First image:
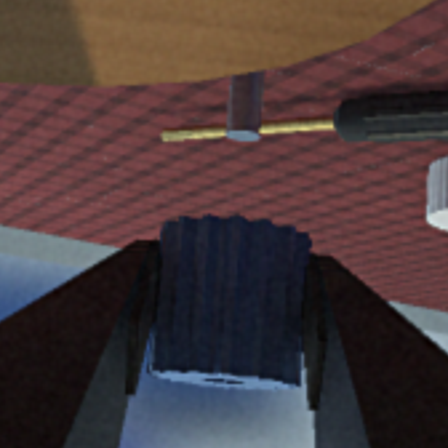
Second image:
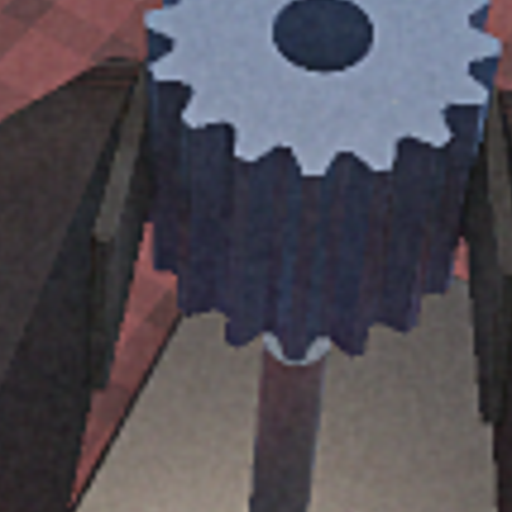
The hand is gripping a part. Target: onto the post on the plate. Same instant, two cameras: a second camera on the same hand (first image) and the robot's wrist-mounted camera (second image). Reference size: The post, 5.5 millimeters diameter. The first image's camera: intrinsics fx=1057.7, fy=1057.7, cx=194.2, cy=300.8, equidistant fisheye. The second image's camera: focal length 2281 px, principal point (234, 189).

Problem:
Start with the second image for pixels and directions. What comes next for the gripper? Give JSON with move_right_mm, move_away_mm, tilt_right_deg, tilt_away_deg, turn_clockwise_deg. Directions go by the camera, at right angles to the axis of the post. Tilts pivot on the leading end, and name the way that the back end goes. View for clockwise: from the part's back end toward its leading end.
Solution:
{"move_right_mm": 0.4, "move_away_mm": 0.4, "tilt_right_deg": 0, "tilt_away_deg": 0, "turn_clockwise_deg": 0}
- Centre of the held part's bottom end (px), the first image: (236, 233)
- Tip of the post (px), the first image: (242, 135)
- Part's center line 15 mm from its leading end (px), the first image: (228, 327)
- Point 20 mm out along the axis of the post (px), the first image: (231, 257)
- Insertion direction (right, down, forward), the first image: [0.09, -0.98, 0.16]
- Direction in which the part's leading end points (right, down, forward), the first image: [0.09, -0.98, 0.16]
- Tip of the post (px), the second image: (297, 335)
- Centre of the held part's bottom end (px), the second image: (303, 227)
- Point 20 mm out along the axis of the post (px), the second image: (312, 194)
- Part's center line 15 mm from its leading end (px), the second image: (315, 107)
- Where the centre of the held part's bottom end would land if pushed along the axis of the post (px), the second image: (292, 339)
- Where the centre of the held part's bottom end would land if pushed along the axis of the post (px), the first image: (245, 135)
